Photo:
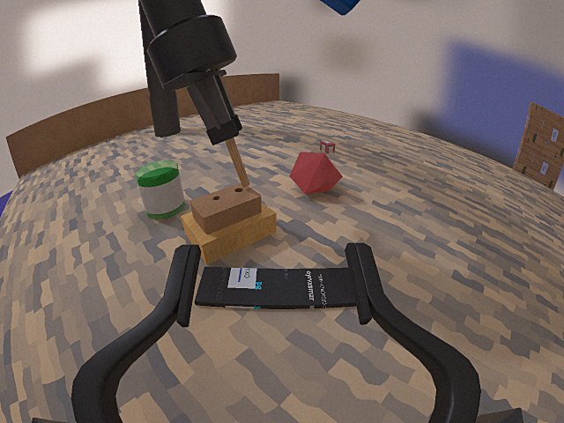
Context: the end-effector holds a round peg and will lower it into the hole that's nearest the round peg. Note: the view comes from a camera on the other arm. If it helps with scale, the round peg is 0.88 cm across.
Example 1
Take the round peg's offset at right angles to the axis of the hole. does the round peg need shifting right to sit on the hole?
no

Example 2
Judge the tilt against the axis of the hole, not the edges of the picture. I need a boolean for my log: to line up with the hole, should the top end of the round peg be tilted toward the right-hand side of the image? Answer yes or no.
yes

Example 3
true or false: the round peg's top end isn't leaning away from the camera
true

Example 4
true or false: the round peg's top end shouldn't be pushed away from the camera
false

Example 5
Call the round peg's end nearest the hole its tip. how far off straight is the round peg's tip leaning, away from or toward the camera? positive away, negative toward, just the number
+12°
